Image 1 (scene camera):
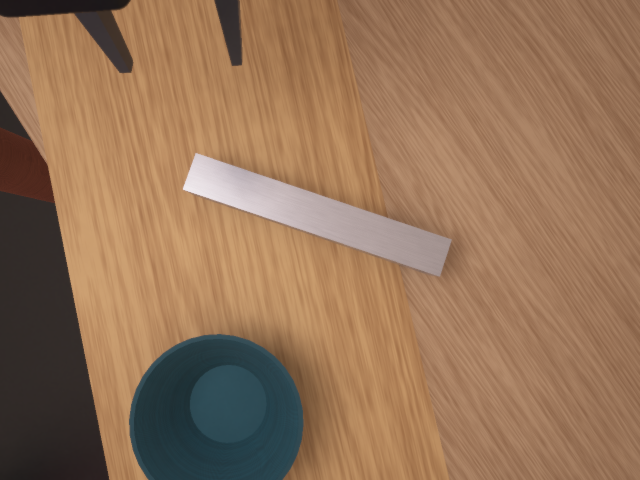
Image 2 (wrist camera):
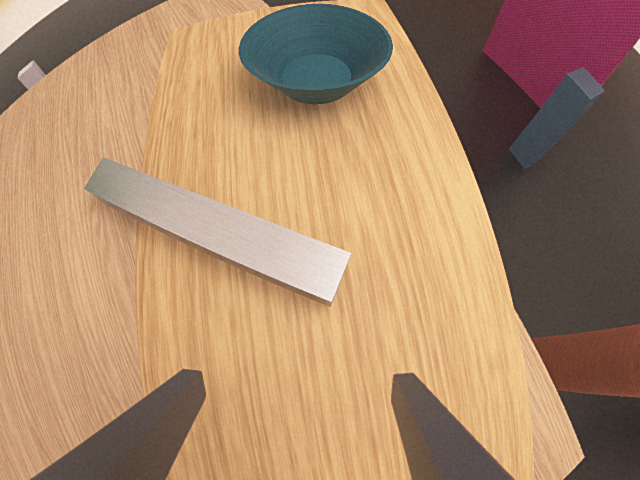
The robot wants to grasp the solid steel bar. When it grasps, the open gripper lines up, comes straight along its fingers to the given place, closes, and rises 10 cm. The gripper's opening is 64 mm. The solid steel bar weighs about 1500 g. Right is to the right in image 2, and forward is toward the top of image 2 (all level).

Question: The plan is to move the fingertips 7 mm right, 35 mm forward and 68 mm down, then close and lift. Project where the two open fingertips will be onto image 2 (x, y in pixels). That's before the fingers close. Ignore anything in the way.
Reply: (262, 307) and (377, 306)

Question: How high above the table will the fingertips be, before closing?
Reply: 32 mm

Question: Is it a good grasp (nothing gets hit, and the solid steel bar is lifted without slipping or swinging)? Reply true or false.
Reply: false

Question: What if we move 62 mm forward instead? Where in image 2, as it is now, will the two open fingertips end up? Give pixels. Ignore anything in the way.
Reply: (215, 214) and (384, 211)

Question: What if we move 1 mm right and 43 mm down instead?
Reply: (238, 373) and (375, 374)
